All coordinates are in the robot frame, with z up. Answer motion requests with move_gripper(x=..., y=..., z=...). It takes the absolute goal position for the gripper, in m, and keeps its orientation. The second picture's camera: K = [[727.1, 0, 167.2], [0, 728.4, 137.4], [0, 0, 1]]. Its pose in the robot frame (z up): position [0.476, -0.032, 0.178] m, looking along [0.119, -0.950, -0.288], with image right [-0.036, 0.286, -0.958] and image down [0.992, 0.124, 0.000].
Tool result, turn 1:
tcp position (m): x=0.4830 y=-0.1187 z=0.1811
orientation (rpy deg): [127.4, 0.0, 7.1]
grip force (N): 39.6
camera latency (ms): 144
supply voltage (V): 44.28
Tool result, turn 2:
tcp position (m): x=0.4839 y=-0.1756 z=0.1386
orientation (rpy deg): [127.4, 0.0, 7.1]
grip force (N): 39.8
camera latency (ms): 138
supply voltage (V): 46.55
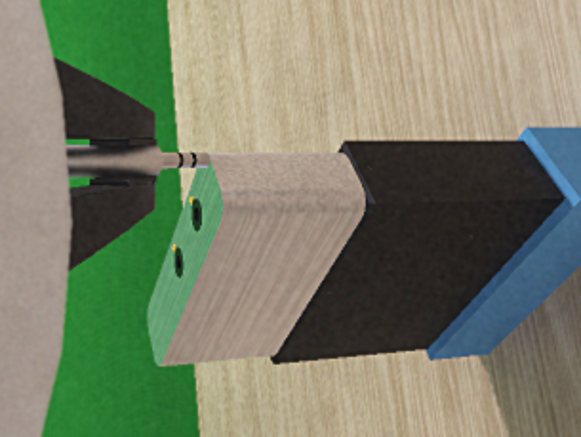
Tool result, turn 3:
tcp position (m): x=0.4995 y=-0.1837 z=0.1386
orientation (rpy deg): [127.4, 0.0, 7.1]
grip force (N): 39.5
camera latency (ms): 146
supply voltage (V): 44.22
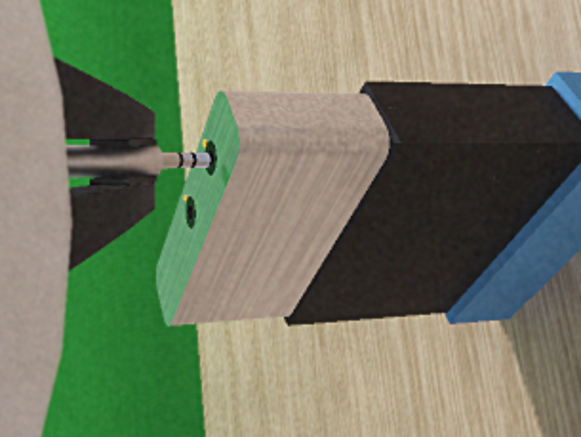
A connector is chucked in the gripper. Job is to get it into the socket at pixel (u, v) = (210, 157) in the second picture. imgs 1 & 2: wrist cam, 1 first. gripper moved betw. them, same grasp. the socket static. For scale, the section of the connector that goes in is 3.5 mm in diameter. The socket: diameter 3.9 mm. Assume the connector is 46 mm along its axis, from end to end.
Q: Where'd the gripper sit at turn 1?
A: x=0.4830 y=-0.1187 z=0.1811
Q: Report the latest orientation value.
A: [127.4, 0.0, 7.1]
